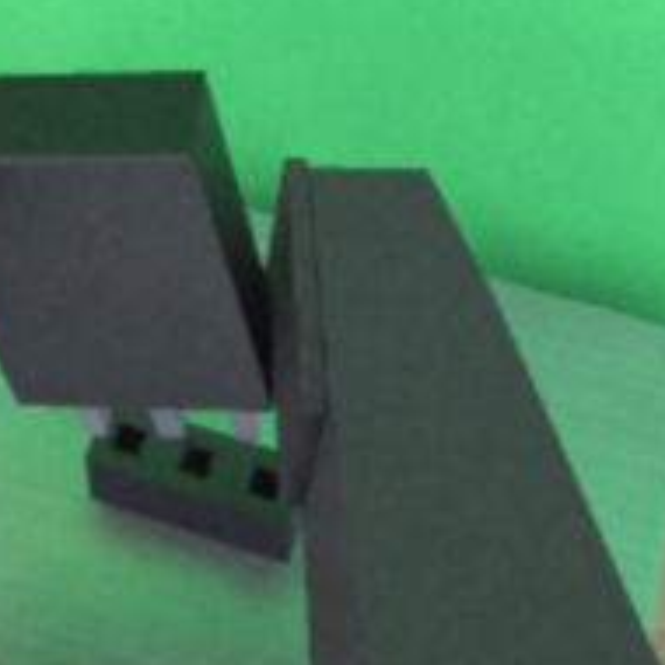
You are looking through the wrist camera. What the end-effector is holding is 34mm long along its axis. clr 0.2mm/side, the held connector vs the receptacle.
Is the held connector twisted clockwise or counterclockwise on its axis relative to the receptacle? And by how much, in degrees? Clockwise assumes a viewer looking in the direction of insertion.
12 deg counterclockwise

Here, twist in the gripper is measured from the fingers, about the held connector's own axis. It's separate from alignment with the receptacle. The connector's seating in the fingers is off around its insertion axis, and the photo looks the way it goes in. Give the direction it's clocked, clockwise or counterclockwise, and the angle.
clockwise, 9°

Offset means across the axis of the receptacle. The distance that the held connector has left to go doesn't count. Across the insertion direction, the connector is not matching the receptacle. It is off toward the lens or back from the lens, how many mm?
Toward the lens, 3.8 mm.

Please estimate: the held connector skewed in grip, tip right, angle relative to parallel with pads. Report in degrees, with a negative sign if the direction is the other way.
14

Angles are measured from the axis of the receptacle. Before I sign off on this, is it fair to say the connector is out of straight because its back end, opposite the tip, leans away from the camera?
Yes

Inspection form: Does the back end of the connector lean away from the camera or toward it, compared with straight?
The back end leans 3° away from the camera.

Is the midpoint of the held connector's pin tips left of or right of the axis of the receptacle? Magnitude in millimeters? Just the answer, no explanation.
1.4 mm left

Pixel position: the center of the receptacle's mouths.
[196, 458]

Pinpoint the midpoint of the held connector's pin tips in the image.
[172, 427]

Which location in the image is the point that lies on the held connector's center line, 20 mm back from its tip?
[107, 259]

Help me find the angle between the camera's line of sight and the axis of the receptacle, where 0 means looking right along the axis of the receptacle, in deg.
25

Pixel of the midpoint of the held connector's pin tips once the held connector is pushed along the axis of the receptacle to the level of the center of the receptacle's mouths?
[178, 510]

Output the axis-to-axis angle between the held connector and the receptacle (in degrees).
10
